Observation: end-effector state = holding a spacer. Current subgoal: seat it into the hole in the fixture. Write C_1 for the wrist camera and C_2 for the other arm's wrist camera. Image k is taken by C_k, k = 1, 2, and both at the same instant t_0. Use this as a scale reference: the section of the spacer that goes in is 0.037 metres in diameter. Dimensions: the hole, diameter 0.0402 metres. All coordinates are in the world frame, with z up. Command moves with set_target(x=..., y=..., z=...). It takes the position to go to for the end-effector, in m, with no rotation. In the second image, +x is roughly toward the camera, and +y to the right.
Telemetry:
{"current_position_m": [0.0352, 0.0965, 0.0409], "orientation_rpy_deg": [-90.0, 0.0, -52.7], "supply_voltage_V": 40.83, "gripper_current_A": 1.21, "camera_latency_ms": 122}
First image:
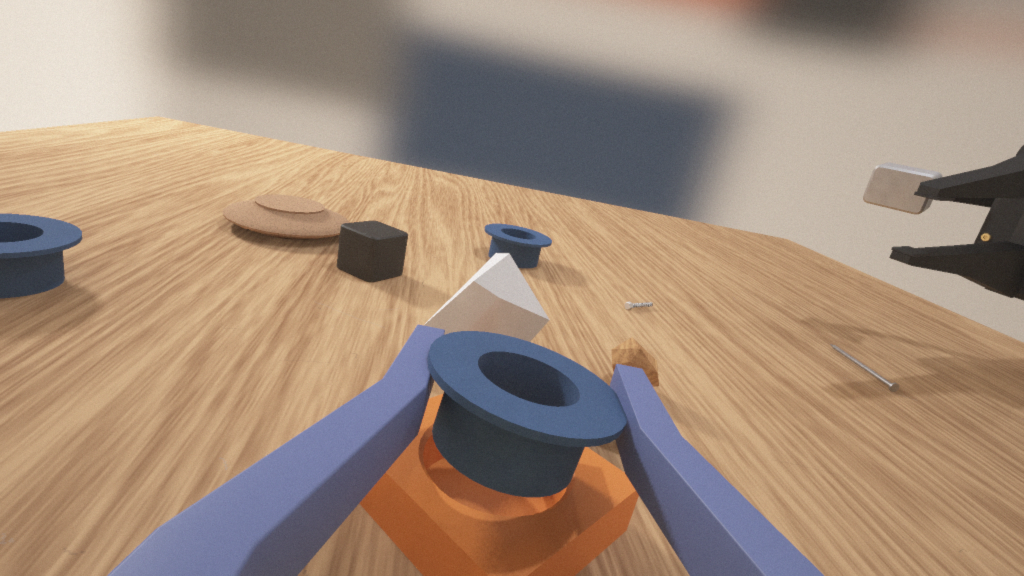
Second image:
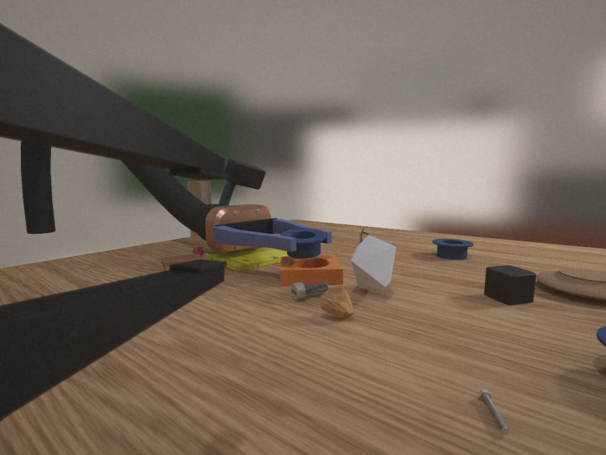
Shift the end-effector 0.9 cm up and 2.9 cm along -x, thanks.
set_target(x=0.0062, y=0.0965, z=0.0499)
